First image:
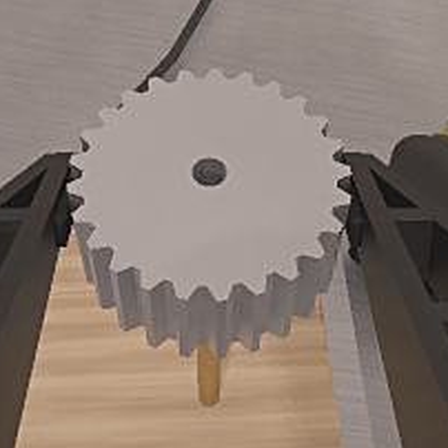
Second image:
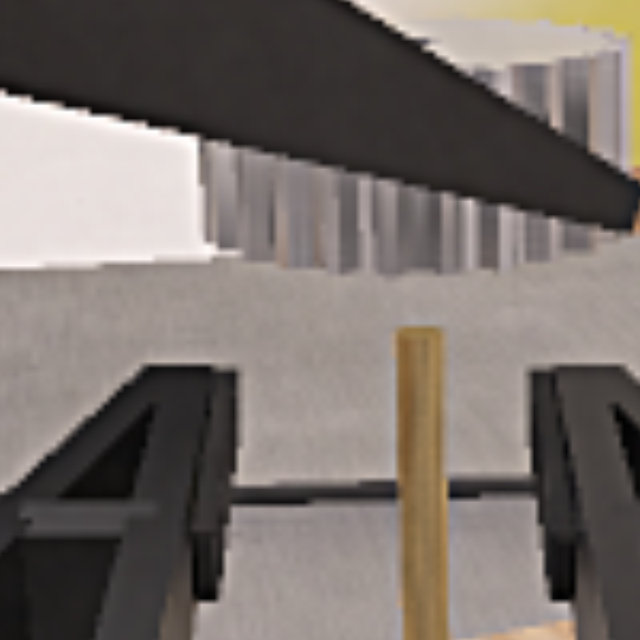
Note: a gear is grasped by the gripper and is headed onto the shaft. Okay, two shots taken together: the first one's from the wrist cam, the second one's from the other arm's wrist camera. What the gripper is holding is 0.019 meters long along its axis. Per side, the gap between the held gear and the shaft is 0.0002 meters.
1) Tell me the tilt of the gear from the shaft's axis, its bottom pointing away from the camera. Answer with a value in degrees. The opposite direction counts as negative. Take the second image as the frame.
0.0
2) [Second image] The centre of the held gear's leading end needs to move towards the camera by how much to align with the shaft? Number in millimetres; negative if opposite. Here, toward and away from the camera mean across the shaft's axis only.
0.0
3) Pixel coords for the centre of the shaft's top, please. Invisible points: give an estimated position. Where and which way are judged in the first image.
(209, 268)
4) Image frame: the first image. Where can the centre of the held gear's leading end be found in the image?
(209, 236)
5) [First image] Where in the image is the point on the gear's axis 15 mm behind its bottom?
(209, 187)
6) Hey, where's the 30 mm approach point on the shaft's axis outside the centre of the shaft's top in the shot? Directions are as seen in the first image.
(209, 174)
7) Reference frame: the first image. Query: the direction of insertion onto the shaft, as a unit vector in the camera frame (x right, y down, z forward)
[0.00, 0.66, 0.75]
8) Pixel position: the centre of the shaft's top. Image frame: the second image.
(418, 332)
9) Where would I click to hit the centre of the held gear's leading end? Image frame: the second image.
(416, 226)
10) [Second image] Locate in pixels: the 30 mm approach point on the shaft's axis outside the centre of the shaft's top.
(412, 48)
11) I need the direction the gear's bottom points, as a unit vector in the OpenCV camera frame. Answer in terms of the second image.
[0.03, 0.98, 0.19]
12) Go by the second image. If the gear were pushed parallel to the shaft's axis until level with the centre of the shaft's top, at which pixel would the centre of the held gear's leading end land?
(418, 332)
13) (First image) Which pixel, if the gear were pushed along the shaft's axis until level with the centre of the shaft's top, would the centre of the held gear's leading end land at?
(209, 268)
